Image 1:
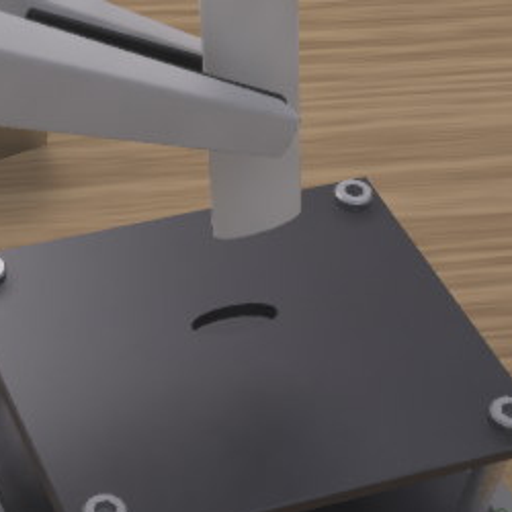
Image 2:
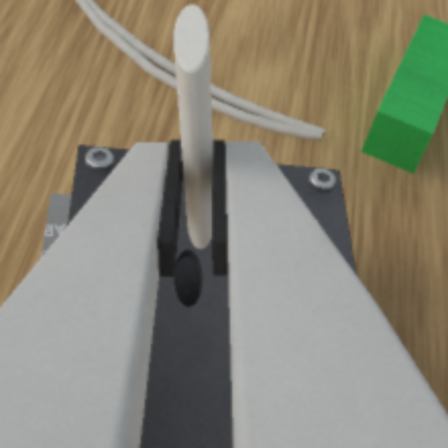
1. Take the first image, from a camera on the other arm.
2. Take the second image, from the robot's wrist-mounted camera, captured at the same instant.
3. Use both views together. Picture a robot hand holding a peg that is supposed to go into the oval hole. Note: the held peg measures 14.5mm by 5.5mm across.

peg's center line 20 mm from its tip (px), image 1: [252, 105]
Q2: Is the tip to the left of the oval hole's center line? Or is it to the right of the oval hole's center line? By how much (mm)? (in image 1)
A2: right, 1 mm
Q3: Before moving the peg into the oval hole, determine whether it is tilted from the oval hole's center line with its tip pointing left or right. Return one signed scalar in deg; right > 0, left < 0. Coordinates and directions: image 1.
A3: 11.2
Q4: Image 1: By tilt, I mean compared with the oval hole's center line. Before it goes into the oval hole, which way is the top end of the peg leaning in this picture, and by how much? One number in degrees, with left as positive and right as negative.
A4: 11.2°
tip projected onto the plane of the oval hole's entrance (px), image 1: [239, 317]
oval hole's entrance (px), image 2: [188, 277]
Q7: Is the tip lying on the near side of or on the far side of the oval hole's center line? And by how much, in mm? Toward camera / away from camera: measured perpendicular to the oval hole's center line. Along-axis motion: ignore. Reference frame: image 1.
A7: 0 mm
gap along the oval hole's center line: 19 mm
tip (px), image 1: [257, 224]
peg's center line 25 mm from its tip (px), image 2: [197, 143]
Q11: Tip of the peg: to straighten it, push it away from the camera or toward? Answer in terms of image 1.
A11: Away
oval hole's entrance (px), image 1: [234, 318]
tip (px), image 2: [200, 218]
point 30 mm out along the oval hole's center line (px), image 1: [263, 167]
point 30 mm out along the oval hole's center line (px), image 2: [209, 186]
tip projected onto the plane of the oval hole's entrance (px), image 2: [188, 274]
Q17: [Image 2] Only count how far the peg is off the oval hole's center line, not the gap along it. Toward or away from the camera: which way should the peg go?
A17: Toward the camera
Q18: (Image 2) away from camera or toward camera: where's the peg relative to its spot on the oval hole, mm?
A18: away from camera, 1 mm
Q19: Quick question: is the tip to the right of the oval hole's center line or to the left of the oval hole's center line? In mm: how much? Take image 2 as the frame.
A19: 0 mm
